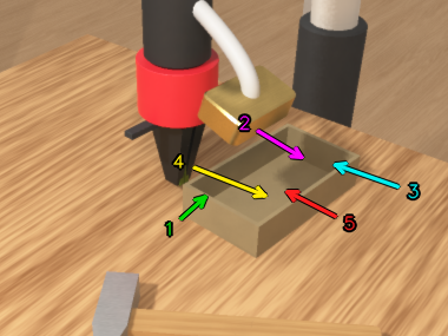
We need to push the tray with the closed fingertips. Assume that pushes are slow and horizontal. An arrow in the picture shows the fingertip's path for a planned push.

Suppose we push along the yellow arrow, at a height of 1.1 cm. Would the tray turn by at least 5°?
Yes.
